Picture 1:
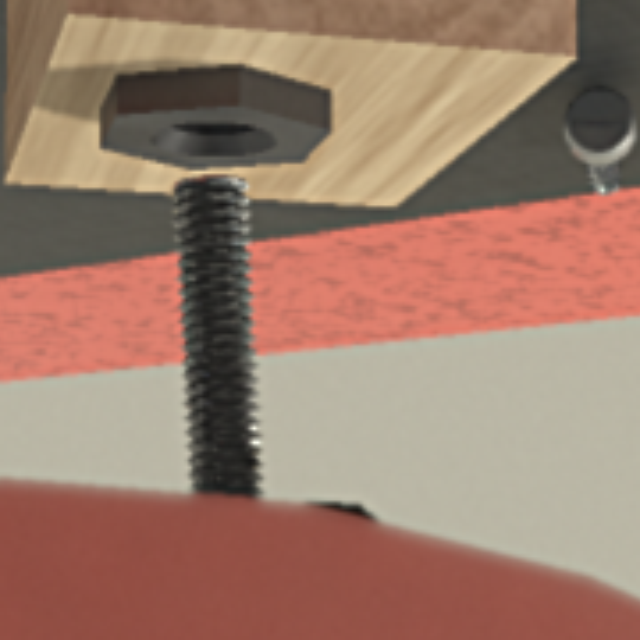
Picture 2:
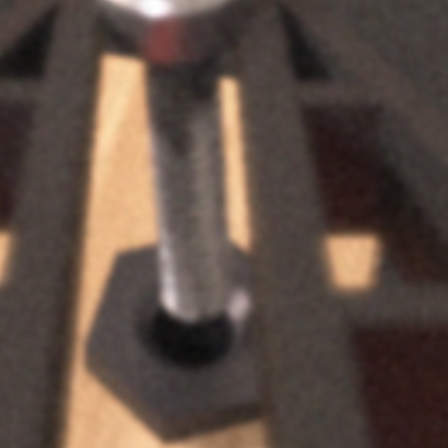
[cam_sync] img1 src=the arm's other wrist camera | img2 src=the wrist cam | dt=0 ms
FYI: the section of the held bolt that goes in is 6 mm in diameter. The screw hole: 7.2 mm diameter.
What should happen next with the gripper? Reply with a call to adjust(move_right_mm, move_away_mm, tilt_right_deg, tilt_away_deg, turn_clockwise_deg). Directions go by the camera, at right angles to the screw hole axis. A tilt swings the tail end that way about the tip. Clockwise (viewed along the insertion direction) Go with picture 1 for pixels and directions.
adjust(0.3, -0.3, -3, 0, 0)
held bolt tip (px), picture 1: (210, 183)
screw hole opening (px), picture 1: (214, 140)
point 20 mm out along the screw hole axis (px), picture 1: (212, 399)
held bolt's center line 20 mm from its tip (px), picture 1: (224, 442)
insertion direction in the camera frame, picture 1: [0.00, -1.00, 0.09]
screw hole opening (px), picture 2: (193, 319)
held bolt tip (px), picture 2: (197, 291)
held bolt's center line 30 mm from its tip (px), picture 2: (178, 26)
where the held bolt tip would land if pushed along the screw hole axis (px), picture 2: (197, 316)
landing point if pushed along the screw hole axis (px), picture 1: (210, 141)
